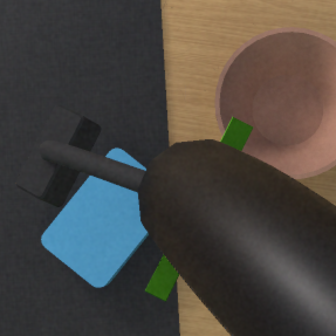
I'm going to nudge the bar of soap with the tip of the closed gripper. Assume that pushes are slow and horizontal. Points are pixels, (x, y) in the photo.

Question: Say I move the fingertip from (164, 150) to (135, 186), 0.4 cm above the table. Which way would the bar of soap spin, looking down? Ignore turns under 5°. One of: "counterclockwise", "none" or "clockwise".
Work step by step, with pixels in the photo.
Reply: In the photo, it goes mostly down.
The center of mass is at (109, 218).
The push's line passes through the center of mass.
Pushing down, through the center of mass, slides it with almost no turn.
Answer: none
